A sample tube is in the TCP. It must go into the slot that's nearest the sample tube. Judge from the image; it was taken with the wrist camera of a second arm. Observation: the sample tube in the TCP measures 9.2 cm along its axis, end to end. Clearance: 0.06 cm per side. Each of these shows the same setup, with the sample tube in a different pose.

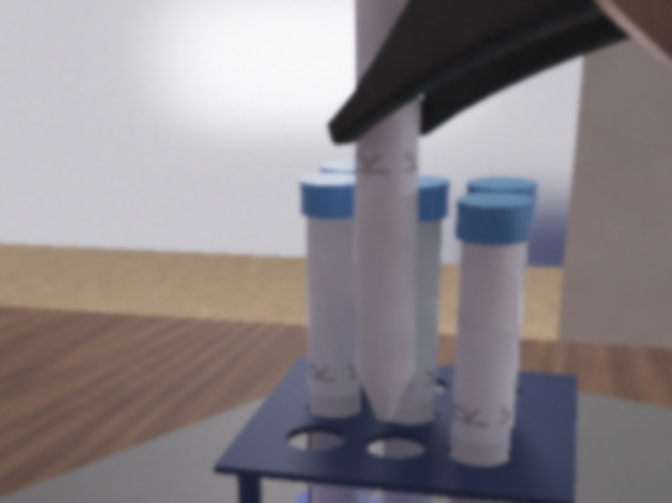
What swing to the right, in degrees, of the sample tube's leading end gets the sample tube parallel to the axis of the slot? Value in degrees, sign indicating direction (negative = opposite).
0

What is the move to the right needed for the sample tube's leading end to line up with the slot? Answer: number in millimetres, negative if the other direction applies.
2.4

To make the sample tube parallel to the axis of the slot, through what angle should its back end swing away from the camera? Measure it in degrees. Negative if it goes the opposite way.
0
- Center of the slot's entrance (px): [396, 444]
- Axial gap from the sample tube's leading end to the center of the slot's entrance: 7.5 mm

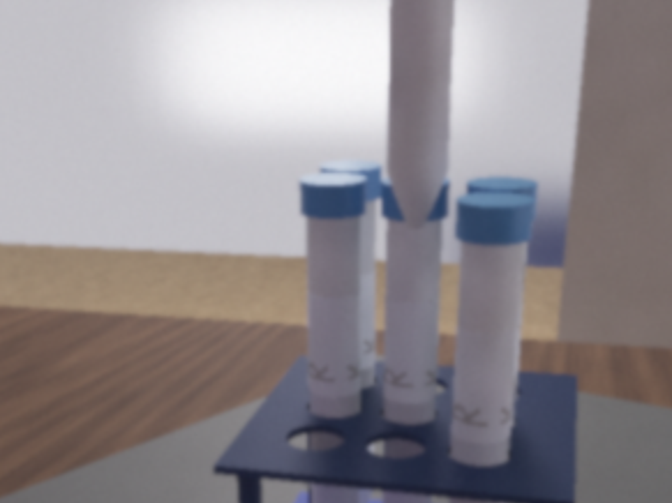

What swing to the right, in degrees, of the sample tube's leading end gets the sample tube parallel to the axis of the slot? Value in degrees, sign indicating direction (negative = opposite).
0

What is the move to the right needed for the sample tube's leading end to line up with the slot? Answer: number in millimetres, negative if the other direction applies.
-2.8

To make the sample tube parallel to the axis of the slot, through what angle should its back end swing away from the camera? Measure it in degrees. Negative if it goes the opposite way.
-1
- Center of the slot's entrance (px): [396, 444]
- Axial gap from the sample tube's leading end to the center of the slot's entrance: 45.0 mm

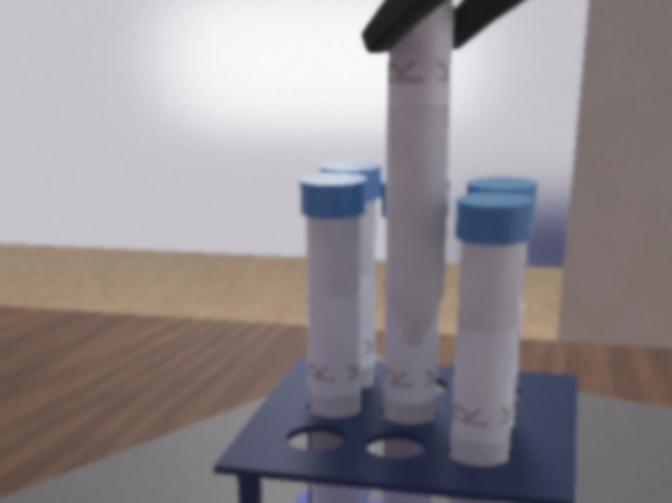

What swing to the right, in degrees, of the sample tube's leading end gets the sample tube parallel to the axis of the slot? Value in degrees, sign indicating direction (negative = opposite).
0

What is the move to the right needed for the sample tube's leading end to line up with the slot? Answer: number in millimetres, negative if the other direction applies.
-3.1

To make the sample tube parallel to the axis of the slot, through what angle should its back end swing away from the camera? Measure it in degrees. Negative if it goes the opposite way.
-2
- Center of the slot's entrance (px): [396, 444]
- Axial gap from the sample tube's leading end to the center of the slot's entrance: 22.0 mm

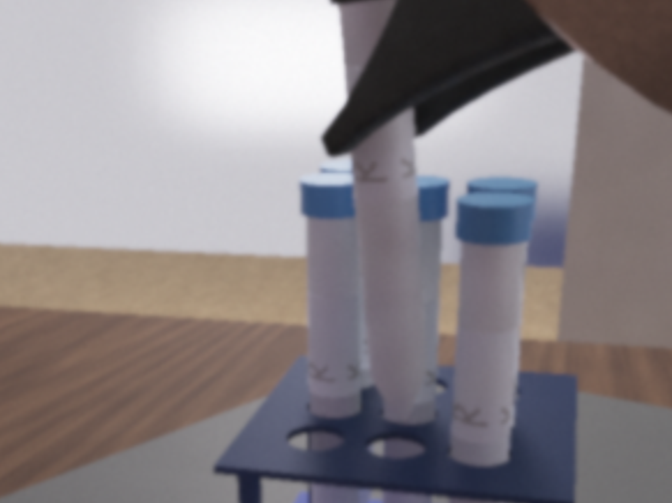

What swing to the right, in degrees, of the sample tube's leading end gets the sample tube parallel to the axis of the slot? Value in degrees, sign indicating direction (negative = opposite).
-5

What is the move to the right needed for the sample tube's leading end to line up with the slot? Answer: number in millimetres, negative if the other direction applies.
-1.1

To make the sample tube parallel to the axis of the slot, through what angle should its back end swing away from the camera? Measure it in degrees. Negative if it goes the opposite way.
3
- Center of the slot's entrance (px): [396, 444]
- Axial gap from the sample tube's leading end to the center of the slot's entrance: 6.9 mm

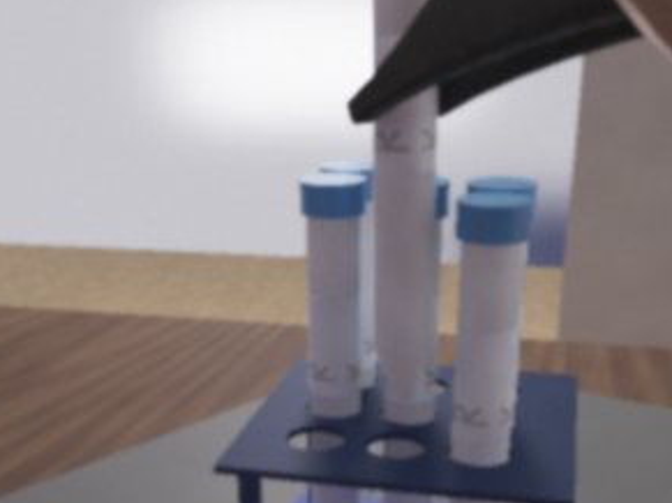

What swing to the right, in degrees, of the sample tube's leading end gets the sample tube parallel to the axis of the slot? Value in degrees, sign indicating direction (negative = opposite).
-1

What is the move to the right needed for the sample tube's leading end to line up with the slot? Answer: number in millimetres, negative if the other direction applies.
-1.3

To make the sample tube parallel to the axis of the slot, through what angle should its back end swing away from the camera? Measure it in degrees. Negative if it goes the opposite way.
-1
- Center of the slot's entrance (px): [396, 444]
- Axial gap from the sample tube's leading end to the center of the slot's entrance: 10.8 mm

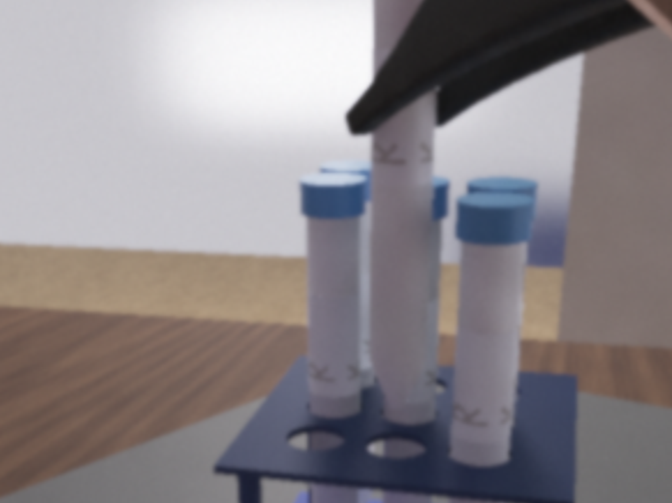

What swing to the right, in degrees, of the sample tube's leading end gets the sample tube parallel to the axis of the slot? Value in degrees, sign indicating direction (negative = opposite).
0

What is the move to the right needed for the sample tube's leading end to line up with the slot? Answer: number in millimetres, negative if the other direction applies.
0.0

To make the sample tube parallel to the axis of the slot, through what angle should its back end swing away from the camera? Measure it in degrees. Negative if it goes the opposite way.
0
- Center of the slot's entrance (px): [396, 444]
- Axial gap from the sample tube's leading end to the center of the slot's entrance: 8.6 mm
